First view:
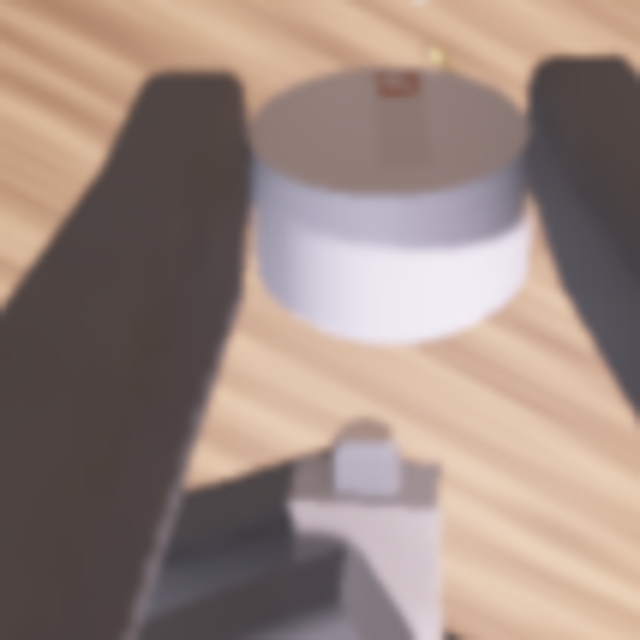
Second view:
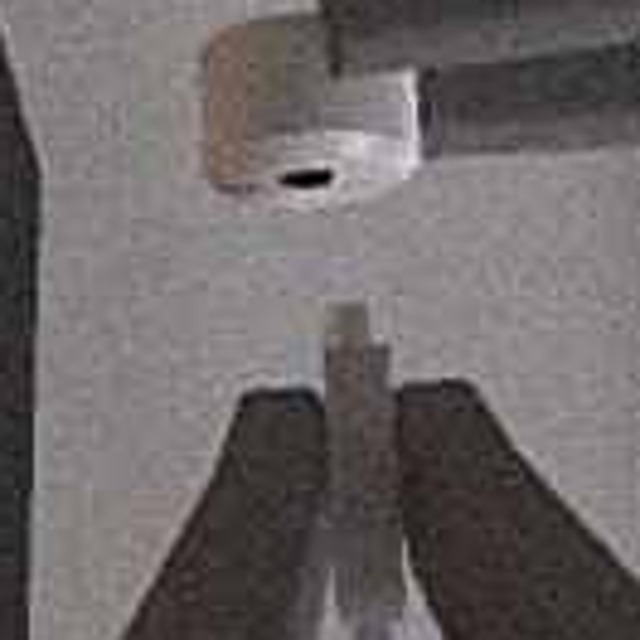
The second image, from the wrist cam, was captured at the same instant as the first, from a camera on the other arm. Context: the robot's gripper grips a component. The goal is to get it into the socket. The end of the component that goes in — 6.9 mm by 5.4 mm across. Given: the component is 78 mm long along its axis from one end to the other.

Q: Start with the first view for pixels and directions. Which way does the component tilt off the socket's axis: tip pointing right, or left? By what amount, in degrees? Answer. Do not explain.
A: 0 degrees
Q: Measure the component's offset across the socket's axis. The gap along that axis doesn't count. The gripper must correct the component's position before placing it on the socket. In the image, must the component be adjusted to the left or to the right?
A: To the right
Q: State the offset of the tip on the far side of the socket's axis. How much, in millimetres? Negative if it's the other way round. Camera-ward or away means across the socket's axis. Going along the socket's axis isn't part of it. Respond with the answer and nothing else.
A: -4
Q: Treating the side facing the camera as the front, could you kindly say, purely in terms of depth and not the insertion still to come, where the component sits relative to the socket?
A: In front of it
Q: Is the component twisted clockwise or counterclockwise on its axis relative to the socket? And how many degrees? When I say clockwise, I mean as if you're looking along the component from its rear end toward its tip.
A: counterclockwise, 8 degrees
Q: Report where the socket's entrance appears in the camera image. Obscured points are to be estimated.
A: (370, 276)
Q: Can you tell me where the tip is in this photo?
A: (365, 433)
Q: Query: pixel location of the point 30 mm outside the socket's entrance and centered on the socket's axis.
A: (378, 529)
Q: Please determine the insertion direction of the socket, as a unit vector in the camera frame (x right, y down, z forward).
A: [-0.05, -0.91, -0.41]
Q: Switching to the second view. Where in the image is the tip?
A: (351, 307)
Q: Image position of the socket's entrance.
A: (311, 179)
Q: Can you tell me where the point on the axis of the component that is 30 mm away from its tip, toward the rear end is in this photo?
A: (367, 574)
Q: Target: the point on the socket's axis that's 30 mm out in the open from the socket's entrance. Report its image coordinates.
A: (325, 437)
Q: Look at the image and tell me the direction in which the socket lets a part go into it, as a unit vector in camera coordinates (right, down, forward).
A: [-0.04, -0.99, 0.15]
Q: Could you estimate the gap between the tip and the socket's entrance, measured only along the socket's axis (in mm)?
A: 15 mm
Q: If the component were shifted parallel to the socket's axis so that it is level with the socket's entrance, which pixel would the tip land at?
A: (343, 175)
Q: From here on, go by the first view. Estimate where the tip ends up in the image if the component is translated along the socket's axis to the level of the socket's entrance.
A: (360, 298)
